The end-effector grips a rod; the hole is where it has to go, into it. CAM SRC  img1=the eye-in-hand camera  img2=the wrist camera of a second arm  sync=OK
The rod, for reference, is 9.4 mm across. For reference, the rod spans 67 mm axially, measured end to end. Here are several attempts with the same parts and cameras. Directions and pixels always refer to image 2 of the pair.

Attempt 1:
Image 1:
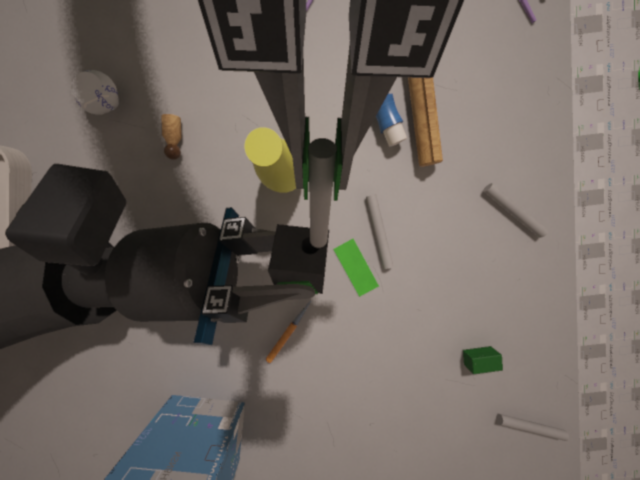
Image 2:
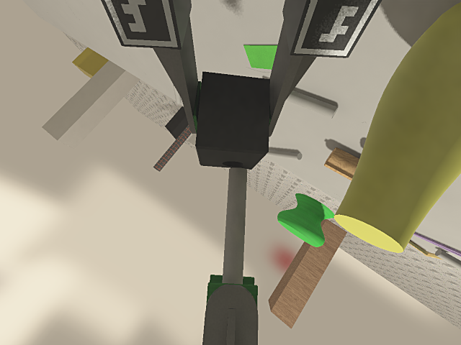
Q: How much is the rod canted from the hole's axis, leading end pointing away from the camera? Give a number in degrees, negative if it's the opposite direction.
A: 0
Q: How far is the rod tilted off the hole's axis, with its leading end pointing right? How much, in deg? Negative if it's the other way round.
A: 0
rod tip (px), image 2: (238, 169)
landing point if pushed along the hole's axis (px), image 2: (238, 166)

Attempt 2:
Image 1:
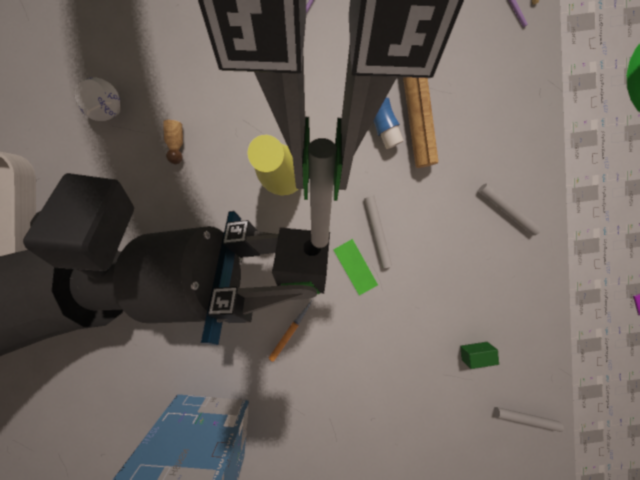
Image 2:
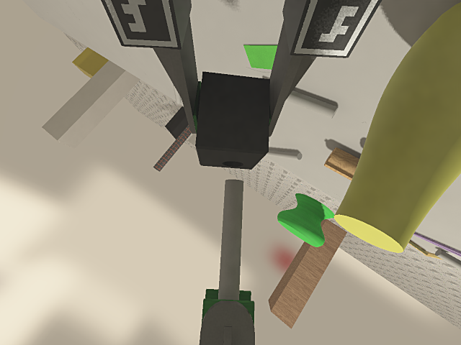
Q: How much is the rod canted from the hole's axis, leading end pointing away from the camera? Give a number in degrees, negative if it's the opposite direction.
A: 1
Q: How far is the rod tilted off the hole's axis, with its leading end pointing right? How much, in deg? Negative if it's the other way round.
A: 0
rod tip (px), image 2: (234, 181)
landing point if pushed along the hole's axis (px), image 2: (235, 166)

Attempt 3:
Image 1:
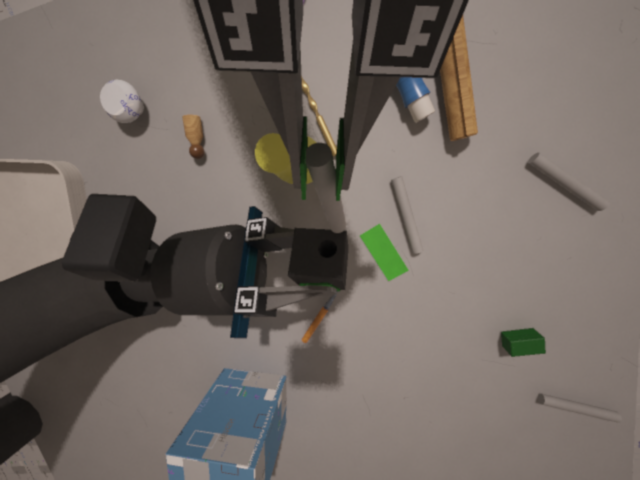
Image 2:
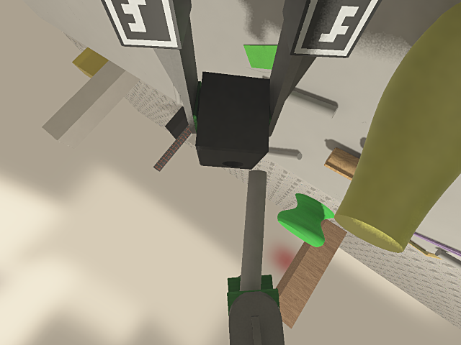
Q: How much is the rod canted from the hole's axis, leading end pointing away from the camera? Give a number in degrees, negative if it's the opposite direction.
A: 2
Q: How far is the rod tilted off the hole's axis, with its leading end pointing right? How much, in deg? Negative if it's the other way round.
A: 2
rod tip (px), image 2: (257, 172)
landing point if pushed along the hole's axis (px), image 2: (257, 168)

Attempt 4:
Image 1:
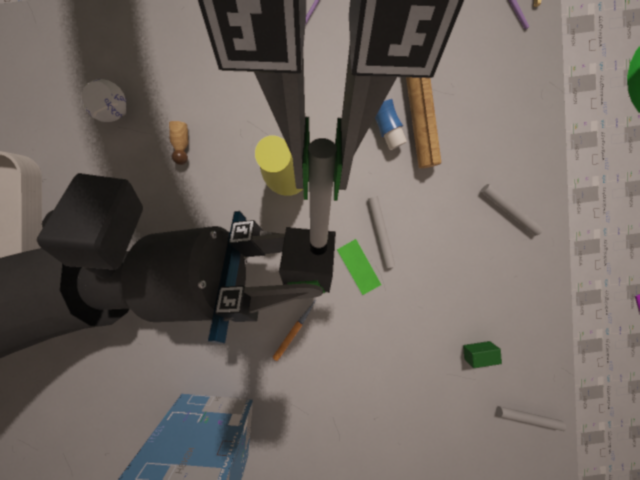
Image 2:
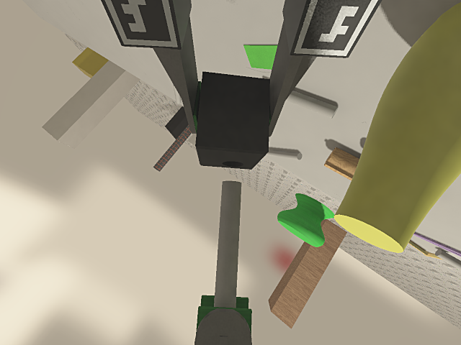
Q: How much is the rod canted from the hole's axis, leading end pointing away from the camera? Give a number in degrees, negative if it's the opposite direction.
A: 0
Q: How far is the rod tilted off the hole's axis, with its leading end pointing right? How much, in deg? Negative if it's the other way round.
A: 0
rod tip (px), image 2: (231, 182)
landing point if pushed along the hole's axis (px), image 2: (232, 164)

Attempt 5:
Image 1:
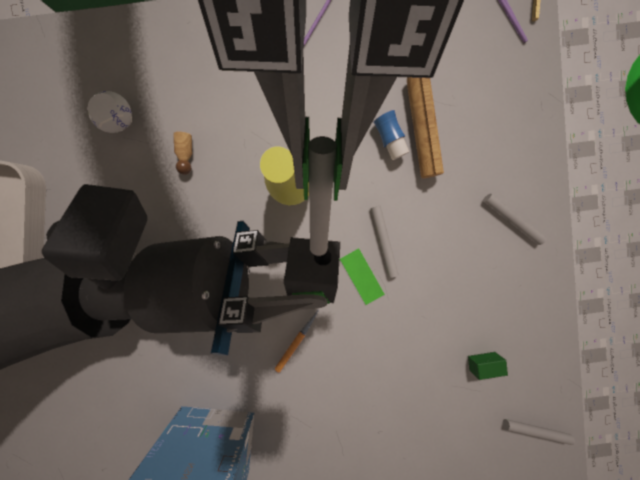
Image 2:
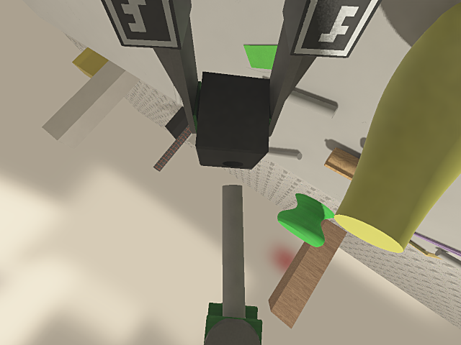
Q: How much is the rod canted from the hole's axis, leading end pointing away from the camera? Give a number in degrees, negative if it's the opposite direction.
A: 0
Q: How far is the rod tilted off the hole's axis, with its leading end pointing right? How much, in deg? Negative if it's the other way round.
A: -4
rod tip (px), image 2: (232, 186)
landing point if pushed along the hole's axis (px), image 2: (233, 162)
